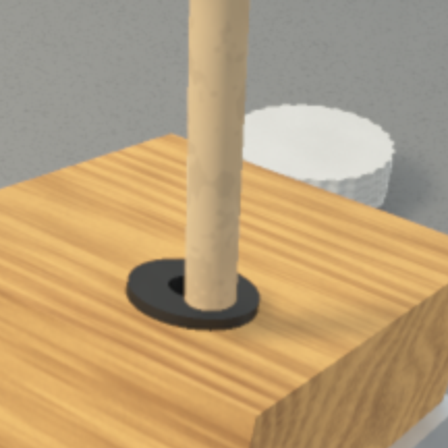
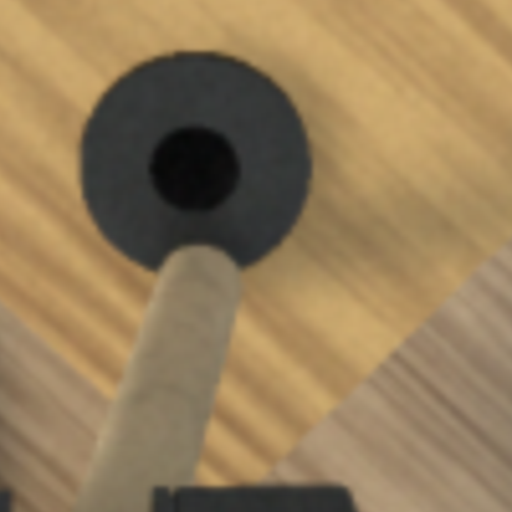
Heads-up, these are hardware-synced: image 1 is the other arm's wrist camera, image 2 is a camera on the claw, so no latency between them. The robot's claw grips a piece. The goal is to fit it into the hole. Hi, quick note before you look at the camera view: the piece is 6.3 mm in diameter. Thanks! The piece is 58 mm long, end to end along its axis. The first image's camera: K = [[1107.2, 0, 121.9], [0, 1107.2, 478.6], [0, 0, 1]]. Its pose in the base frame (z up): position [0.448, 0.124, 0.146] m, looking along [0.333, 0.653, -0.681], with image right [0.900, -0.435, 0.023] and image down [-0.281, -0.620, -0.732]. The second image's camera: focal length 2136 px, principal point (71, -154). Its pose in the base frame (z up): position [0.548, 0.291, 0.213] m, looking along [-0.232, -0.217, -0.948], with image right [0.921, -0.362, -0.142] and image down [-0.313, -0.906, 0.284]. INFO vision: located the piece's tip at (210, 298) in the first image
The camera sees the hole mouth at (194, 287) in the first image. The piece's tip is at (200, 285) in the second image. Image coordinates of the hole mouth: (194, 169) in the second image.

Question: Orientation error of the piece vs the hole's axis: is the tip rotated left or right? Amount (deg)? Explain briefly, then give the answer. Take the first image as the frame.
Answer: Tip at (210, 298)
30 mm back along its center line: (218, 46)
If it were straight, that would be at (257, 47)
The difference has a component of 38.4 px left
At about 9.32 px/mm, that's 38.4 / 9.32 = 4.1 mm
Its rear end leans asin(4.1 / 30) = 8° that way, so its tip points right
Answer: 8 degrees right
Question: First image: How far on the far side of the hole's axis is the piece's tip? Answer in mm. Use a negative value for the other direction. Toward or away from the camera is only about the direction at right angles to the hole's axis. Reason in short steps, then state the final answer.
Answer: The first image: tip at (210, 298), hole at (194, 287)
The second image: tip at (200, 285), hole at (194, 169)
Let g be the gap along the axis, d the offset away from the first image's camera, and s the offset to the right in the first image
s ≈ 2.3 mm
In the first image it looks -1.0 mm out along the axis: 0.91 g + 0.42 d = -1.0
In the second image it looks 8.6 mm out along the axis: 0.32 g - 0.9 d + 0.29 s = 8.6
Solving: g = 2.6 mm, d = -7.9 mm
Answer: -7.9
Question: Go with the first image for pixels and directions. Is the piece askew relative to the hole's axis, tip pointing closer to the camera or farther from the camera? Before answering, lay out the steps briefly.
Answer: If it were straight, the piece would be seen about 65° from end-on
It's seen about 63° from end-on
Its rear end leans 65 - 63 = 2° closer to the camera, so its tip points farther from the camera
Answer: farther
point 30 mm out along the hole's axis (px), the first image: (235, 50)
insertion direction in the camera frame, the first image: [-0.12, 0.81, 0.58]
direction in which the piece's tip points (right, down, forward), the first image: [0.02, 0.80, 0.60]
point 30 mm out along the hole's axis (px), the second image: (206, 325)
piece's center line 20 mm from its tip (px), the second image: (165, 398)
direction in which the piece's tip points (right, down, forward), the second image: [0.18, -0.17, 0.97]
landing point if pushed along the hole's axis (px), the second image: (199, 272)
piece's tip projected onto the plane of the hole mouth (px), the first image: (207, 317)
